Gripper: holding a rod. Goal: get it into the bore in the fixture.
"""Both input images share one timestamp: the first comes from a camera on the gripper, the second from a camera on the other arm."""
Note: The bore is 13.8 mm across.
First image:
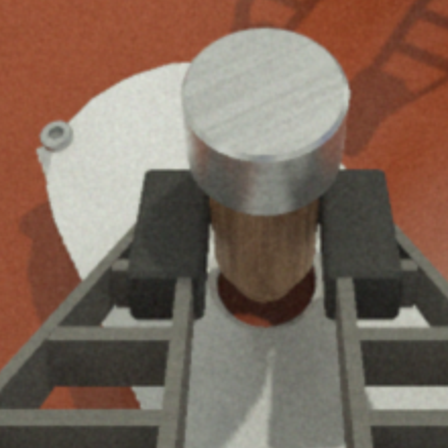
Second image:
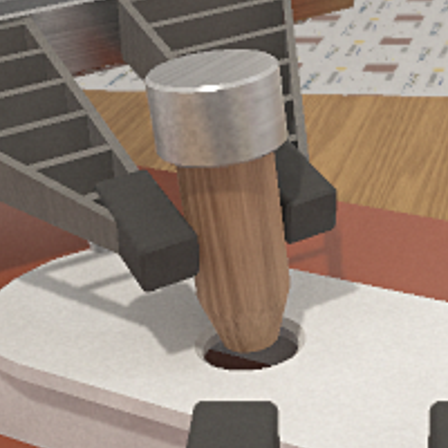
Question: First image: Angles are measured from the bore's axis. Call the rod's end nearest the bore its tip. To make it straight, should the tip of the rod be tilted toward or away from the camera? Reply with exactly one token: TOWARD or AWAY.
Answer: TOWARD
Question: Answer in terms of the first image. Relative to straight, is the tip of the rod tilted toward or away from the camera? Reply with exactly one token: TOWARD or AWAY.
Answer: AWAY
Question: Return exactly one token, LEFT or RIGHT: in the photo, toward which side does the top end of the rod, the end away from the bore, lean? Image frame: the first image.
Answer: RIGHT
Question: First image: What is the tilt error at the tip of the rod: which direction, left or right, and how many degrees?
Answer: Left, 2°
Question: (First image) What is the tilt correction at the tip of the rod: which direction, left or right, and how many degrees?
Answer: Right, 2°
